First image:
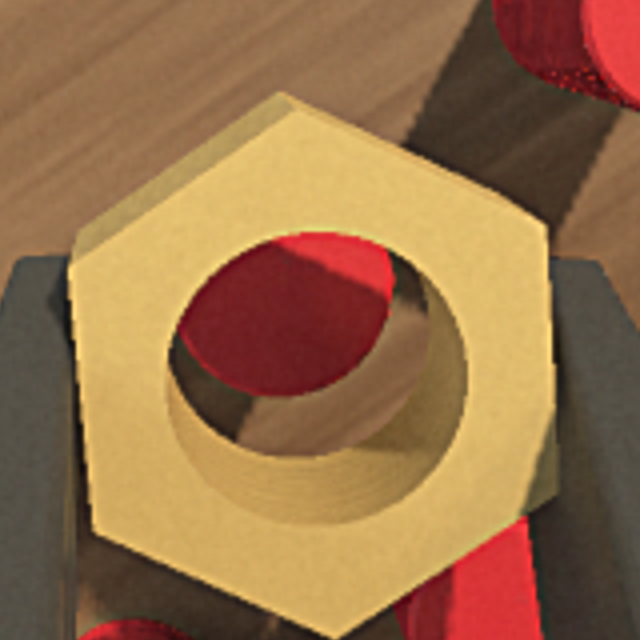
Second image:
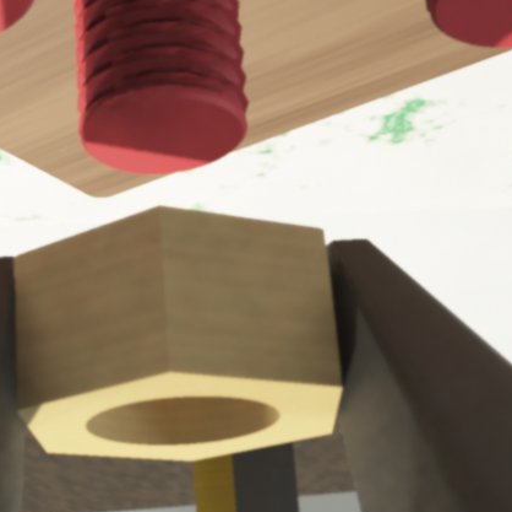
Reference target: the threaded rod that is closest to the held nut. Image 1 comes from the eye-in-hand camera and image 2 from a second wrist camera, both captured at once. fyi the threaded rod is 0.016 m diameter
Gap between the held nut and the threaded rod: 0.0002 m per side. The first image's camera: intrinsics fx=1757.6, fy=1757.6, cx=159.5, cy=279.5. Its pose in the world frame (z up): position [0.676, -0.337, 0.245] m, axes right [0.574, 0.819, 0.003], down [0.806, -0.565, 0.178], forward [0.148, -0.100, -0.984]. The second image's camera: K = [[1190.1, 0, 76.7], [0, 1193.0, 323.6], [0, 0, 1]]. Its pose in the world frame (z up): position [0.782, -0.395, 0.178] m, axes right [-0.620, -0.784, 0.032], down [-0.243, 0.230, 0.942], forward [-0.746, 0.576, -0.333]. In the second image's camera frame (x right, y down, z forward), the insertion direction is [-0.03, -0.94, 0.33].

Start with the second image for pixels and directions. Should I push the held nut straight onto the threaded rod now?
Yes. It's lined up and straight, so slide it straight on.
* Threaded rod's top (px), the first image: (281, 291)
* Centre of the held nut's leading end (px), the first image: (296, 330)
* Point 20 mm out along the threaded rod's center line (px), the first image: (306, 355)
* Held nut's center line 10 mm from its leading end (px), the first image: (310, 366)
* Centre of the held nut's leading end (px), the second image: (172, 272)
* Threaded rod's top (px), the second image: (164, 138)
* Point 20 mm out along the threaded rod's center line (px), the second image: (177, 345)
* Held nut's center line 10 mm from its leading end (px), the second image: (179, 381)
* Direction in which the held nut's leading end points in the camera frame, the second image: [-0.03, -0.94, 0.33]
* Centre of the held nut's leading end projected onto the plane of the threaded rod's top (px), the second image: (164, 139)
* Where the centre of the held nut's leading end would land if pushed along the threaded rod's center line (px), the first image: (281, 290)
